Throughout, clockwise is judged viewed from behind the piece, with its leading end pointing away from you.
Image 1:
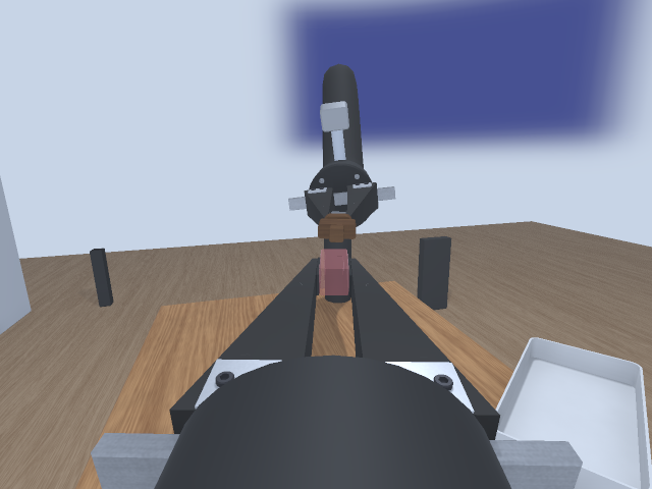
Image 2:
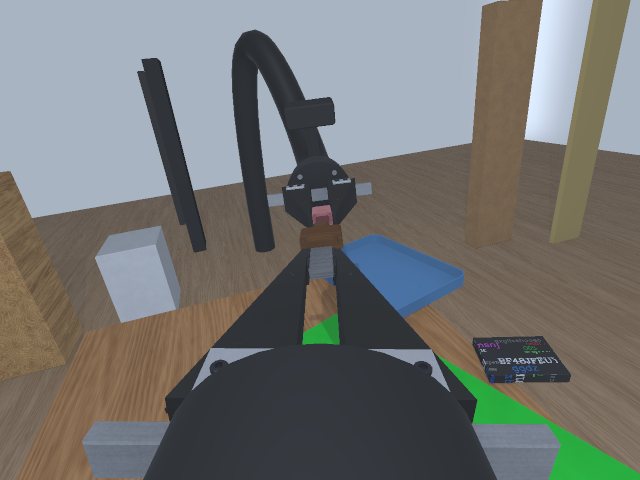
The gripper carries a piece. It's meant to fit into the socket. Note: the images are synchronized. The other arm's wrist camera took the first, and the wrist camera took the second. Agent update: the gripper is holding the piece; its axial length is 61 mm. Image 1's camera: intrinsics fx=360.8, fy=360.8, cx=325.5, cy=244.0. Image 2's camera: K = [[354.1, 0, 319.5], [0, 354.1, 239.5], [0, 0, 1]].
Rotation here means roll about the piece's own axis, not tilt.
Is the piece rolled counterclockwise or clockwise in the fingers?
Counterclockwise
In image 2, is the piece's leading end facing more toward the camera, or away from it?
Away
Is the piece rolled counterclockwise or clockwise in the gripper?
Counterclockwise
